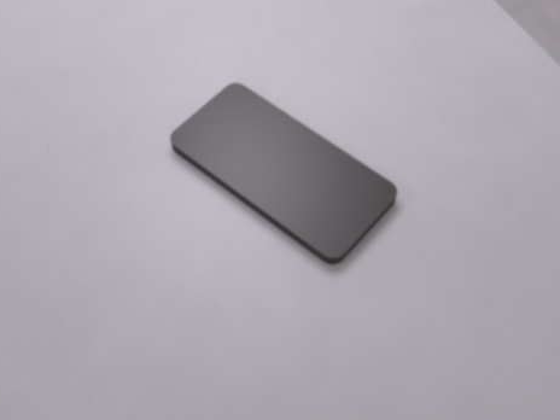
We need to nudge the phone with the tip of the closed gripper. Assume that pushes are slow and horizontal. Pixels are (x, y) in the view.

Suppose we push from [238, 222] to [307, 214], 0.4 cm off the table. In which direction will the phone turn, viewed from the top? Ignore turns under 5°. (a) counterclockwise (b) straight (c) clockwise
a
